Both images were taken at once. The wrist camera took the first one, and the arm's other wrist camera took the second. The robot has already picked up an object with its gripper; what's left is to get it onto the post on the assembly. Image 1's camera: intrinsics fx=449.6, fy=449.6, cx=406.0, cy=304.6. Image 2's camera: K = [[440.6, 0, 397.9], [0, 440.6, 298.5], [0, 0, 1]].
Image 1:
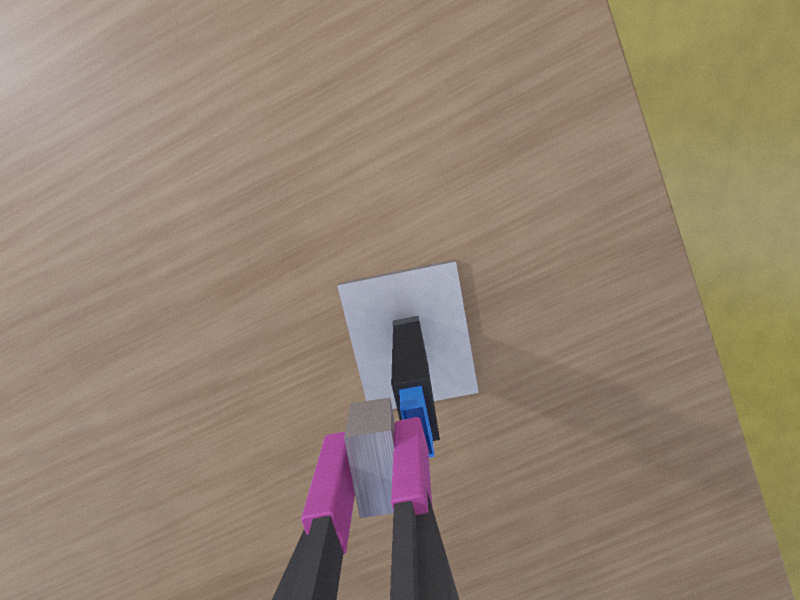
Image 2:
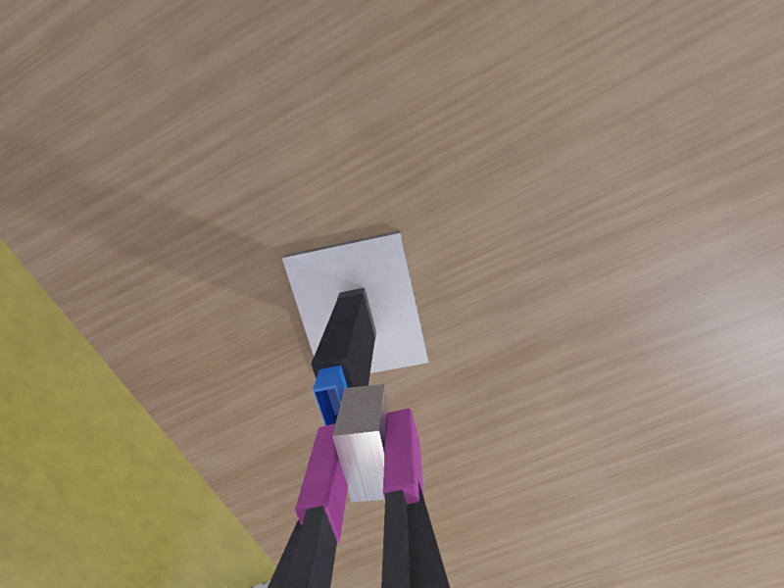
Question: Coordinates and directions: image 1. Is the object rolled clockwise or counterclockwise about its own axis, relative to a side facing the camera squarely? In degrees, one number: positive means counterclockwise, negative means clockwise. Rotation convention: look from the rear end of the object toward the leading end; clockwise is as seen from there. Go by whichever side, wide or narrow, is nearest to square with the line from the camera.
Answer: +11.3
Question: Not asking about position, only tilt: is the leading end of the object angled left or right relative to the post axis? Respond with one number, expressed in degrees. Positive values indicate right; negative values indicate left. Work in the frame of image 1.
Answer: -1.4
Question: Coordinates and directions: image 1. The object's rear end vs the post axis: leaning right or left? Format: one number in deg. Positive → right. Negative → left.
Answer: +1.4
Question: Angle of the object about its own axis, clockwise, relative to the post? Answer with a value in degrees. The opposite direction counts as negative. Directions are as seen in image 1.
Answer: +3.3
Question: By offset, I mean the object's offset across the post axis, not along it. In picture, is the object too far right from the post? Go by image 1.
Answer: No
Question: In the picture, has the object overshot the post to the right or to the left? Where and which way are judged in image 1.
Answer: It has overshot to the left.
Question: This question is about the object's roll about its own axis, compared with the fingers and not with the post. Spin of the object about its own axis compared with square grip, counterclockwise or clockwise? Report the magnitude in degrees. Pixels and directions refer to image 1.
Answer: clockwise, 4.6 deg
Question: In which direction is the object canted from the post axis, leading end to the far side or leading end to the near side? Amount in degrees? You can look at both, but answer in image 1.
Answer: far side, 3.6 deg
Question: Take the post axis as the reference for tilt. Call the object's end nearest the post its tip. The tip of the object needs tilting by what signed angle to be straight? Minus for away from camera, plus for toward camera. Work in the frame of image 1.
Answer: +3.6°
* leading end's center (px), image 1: [376, 435]
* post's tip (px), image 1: [417, 432]
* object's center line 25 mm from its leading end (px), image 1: [375, 474]
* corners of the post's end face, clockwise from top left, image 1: [399, 407], [423, 403], [434, 456], [412, 460]
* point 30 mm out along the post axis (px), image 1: [421, 484]
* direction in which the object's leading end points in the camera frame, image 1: [-0.04, -0.22, 0.98]
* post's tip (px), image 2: [332, 412]
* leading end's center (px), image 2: [371, 417]
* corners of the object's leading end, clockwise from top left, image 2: [344, 387], [384, 383], [397, 445], [360, 448]
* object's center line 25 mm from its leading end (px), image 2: [364, 467]
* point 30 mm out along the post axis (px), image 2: [317, 468]
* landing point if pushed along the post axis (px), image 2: [372, 413]
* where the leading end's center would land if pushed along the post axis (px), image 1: [377, 432]
